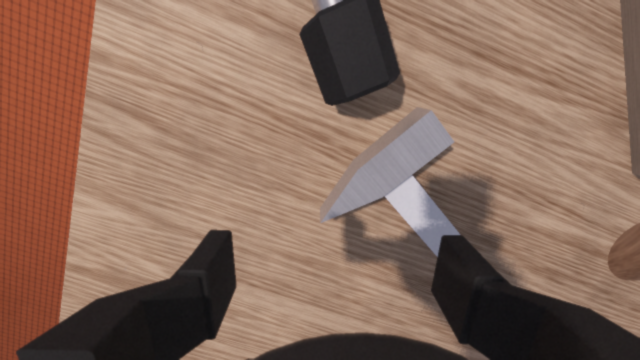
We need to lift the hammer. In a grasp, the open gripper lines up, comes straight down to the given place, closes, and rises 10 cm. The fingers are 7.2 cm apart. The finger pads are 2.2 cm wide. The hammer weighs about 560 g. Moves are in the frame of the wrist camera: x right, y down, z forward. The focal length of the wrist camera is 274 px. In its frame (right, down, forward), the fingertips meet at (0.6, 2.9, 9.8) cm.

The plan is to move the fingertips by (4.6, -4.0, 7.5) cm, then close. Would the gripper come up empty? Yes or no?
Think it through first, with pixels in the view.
Open fingertips: (344, 162) and (458, 165)
Their height above the table: 4.2 cm
Way in: clear.
Between the pads: nothing. They close 1.4 cm short of it.
Answer: Yes
